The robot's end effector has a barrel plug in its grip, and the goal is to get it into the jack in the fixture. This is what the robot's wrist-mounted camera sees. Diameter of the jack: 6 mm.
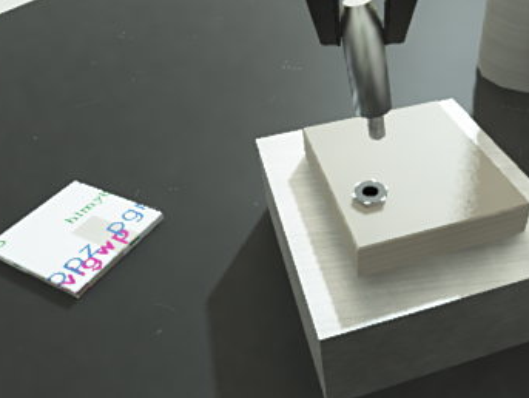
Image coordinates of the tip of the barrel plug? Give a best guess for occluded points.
[377, 136]
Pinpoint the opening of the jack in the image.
[370, 191]
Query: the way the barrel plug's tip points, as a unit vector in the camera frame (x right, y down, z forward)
[0.17, 0.76, 0.63]
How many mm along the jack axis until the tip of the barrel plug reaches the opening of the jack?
22.0 mm
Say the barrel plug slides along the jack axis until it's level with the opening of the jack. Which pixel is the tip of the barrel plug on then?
[377, 188]
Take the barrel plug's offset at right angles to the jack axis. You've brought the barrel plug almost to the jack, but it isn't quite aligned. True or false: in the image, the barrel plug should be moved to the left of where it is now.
True
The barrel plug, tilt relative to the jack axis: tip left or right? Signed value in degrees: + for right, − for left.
+8
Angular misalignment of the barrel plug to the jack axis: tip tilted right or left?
Right
